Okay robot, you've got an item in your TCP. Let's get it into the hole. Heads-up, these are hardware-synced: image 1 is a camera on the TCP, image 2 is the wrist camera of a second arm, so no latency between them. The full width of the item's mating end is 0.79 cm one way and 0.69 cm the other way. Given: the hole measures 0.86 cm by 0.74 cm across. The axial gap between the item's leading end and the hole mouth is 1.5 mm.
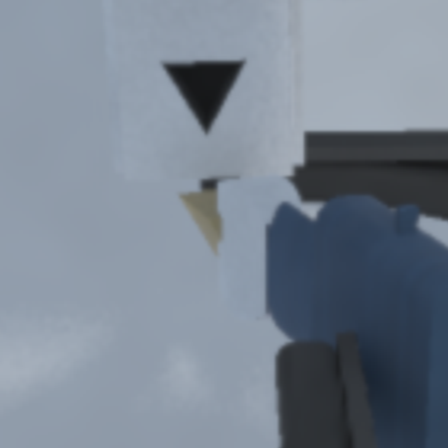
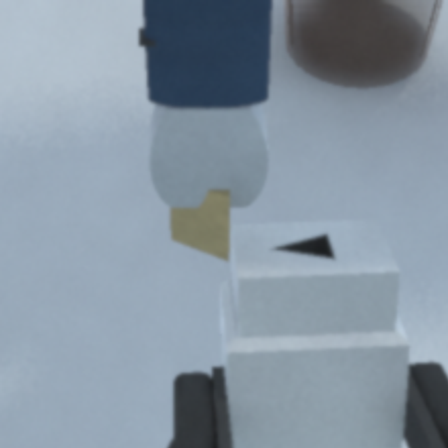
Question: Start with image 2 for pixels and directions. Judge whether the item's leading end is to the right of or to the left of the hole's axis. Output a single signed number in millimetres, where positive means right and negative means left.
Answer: -12.1
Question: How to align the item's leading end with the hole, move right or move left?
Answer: right
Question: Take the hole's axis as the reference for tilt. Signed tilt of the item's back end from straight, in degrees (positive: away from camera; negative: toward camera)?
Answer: -20°
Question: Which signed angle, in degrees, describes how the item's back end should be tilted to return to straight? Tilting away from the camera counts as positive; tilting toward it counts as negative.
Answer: +20°
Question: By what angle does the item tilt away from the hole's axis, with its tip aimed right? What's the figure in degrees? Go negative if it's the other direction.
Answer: -2
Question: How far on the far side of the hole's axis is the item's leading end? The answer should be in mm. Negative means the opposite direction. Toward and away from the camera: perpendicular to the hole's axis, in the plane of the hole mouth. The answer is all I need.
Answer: -1.2
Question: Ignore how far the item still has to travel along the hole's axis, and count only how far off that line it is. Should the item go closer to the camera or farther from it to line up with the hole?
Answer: Farther
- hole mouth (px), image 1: (204, 86)
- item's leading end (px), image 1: (213, 210)
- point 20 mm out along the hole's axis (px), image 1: (204, 145)
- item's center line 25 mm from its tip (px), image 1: (309, 287)
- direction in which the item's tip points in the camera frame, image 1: [-0.37, -0.47, 0.80]
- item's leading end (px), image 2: (209, 240)
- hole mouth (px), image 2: (311, 247)
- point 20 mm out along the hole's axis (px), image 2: (314, 71)
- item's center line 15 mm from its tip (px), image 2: (208, 131)
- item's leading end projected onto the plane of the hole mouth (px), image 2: (209, 252)
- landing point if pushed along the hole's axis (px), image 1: (213, 206)
